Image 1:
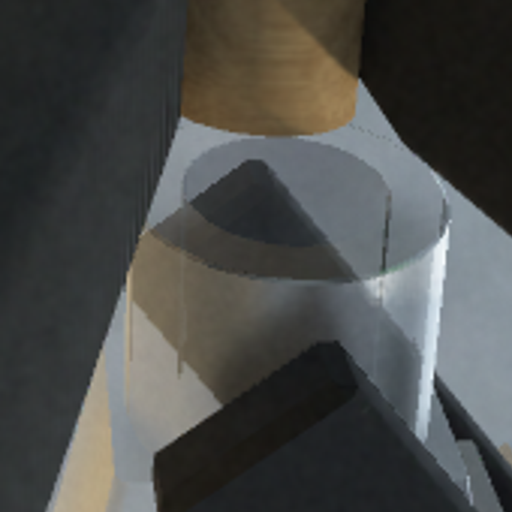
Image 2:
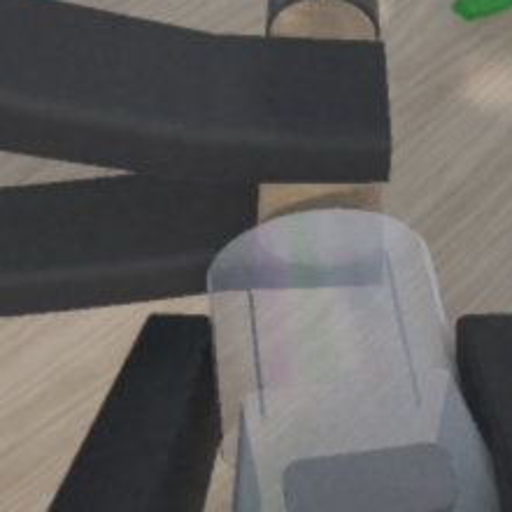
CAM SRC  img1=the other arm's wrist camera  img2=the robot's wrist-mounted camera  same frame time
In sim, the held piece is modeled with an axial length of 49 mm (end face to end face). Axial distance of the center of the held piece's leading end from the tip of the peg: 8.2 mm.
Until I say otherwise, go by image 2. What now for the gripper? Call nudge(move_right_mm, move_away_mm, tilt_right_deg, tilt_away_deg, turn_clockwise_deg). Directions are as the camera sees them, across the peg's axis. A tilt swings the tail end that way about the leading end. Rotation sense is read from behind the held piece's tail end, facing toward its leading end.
nudge(0.1, 3.1, -8, 3, 0)
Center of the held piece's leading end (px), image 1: (285, 188)
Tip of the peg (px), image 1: (257, 100)
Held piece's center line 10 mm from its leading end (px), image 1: (280, 281)
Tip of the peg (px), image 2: (320, 234)
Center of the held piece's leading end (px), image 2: (319, 274)
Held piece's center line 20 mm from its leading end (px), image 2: (341, 414)
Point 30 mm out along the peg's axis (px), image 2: (317, 441)
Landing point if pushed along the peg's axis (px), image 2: (319, 221)
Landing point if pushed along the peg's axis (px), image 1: (292, 101)
